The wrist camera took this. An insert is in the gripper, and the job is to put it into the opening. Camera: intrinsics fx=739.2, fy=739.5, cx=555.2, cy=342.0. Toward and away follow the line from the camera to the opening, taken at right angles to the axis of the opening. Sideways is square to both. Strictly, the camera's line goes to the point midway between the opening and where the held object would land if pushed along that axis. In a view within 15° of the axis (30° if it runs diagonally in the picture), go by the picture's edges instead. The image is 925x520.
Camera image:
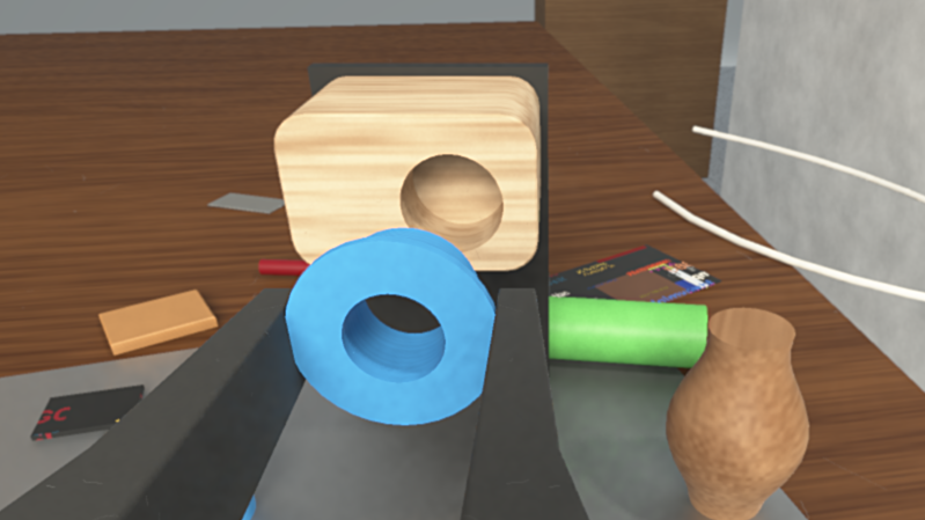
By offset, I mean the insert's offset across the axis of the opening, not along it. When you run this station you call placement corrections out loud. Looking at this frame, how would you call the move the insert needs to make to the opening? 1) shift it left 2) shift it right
2
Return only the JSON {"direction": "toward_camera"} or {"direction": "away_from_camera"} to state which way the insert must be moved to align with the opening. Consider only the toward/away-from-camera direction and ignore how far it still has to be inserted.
{"direction": "away_from_camera"}
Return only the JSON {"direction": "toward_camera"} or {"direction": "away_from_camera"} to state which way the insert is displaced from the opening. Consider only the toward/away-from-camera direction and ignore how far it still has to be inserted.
{"direction": "toward_camera"}
